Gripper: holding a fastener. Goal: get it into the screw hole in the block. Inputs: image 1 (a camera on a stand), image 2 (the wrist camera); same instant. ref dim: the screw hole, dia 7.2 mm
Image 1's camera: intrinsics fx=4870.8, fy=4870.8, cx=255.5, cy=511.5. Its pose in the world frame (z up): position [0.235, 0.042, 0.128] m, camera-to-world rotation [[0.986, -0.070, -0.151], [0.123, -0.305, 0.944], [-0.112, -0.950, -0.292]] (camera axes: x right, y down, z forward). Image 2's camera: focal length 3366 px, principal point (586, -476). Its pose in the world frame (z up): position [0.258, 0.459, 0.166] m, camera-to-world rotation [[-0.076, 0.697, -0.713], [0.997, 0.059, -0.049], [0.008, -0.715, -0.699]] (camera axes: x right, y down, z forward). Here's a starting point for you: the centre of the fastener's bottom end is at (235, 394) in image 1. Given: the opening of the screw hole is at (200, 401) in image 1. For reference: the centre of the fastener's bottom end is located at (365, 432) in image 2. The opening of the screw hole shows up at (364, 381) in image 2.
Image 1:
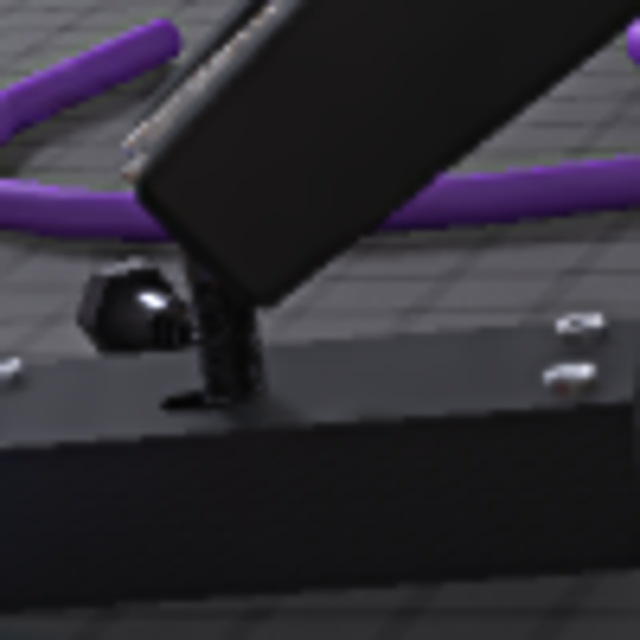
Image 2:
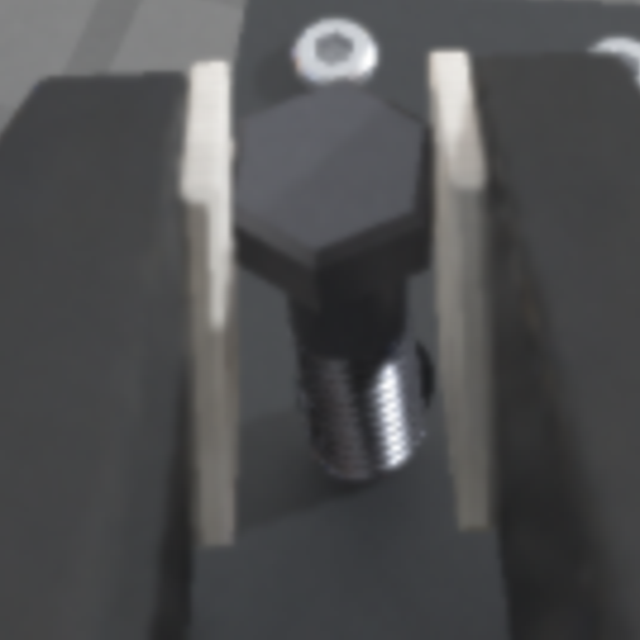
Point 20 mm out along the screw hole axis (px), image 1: (173, 176)
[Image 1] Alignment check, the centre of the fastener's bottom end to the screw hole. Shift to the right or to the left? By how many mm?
3.0 mm left
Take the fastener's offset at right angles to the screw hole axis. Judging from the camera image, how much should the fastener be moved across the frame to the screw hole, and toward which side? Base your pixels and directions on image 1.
3.0 mm toward the left
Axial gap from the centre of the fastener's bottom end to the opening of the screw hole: 0.3 mm
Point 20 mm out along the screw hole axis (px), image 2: (348, 154)
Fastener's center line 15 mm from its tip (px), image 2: (342, 260)
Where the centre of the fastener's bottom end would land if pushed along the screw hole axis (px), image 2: (366, 434)
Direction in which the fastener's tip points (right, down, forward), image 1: [0.13, 0.94, 0.33]
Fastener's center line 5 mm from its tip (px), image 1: (227, 339)
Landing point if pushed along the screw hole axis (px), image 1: (235, 397)
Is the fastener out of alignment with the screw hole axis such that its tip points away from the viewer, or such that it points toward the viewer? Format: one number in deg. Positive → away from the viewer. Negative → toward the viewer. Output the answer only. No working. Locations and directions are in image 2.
-1
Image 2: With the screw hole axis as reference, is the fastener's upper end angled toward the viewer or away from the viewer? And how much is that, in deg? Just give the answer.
1° away
